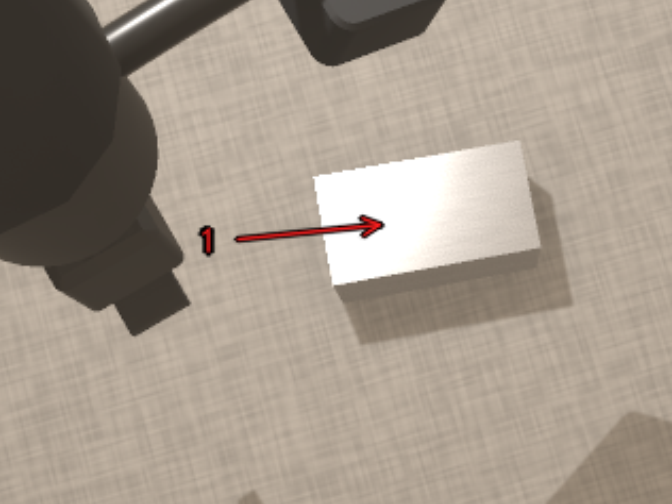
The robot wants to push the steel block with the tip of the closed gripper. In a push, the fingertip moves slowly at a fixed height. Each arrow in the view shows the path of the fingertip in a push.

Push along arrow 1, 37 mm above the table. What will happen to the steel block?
It slides along with almost no turn.
